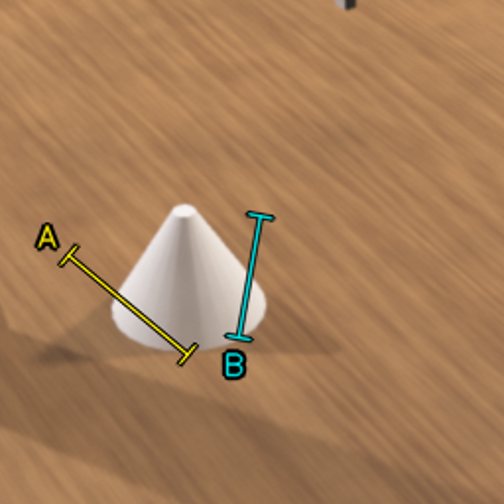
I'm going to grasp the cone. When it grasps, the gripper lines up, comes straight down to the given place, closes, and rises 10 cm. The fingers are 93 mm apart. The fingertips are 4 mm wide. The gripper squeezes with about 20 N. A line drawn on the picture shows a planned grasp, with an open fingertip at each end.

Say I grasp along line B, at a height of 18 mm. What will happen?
The fingers miss it, and close on air.
